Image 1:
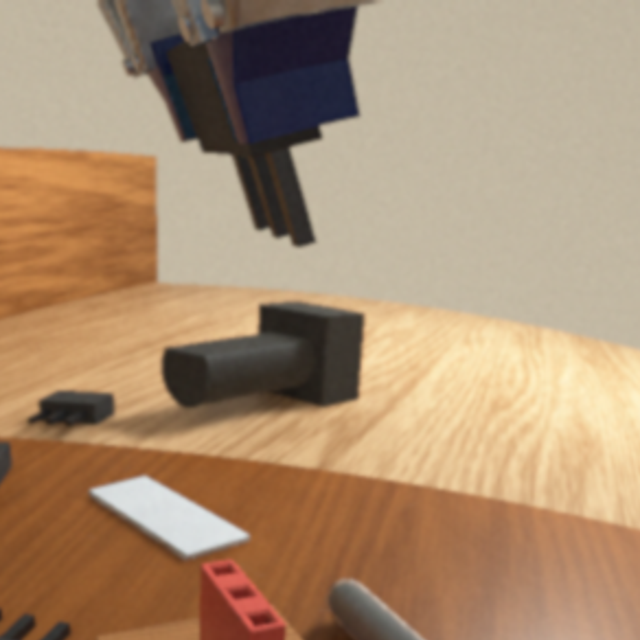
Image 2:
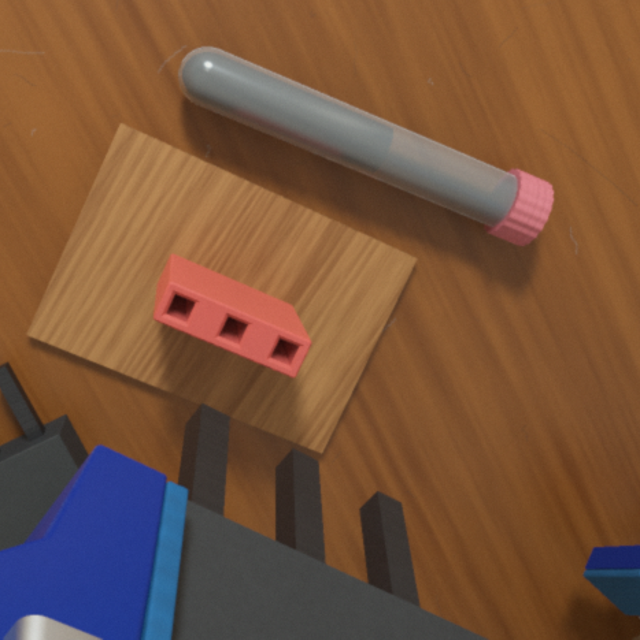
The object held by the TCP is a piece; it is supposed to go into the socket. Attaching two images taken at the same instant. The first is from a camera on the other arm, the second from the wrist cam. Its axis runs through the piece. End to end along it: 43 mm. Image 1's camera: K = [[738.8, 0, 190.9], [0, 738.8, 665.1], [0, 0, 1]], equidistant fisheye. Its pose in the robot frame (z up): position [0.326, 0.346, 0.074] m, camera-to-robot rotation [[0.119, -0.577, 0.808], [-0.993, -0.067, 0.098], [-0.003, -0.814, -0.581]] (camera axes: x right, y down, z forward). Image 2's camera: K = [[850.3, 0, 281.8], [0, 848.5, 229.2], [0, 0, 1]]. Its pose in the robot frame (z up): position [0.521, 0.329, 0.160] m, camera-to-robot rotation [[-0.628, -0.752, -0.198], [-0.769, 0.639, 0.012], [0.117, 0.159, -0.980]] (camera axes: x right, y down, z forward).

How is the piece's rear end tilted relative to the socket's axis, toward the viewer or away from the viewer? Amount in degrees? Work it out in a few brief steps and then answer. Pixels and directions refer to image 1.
If it were straight, the piece would be seen about 88° from end-on
It's seen about 77° from end-on
Its rear end leans 88 - 77 = 11° toward the viewer, so its tip points away from the viewer
Final answer: toward, 11°

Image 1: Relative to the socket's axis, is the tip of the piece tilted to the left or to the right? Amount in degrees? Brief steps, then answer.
Tip at [283, 235]
10 mm back along its center line: [269, 189]
If it were straight, that would be at [284, 187]
The difference has a component of 14.8 px to the left
At about 5.18 px/mm, that's 14.8 / 5.18 = 2.9 mm
Its rear end leans asin(2.9 / 10) = 17° that way, so its tip points to the right
Final answer: right, 17°

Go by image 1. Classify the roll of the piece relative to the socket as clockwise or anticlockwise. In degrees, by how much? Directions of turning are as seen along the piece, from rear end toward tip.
clockwise, 7°

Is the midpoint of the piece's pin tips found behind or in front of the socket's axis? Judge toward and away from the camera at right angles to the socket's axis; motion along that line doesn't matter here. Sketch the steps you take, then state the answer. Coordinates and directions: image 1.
Image 1: tip at [283, 235], socket at [240, 591]
Image 2: tip at [296, 464], socket at [233, 331]
Let g be the gap along the axis, d the offset away from image 1's camera, and s the offset to the right in image 1
s ≈ 6.4 mm
In image 1 it looks 71.7 mm out along the axis: 0.87 g + 0.5 d - 0.01 s = 71.7
In image 2 it looks 16.5 mm out along the axis: 0.28 g - 0.84 d - 0.47 s = 16.5
Solving: g = 80.4 mm, d = 3.6 mm
Final answer: behind
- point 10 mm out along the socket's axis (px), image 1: [241, 553]
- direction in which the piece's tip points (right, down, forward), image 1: [0.30, 0.68, 0.67]
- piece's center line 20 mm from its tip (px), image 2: [302, 616]
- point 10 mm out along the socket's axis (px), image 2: [236, 345]
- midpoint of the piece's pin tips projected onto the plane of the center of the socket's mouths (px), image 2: [244, 298]
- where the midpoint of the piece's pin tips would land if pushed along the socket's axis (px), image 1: [268, 585]

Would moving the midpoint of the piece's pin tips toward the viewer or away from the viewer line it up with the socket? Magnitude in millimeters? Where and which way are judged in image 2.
away, 6.3 mm

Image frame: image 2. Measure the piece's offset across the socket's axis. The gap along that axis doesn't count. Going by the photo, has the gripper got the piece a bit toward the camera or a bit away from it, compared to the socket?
A bit toward the camera, 6.3 mm.
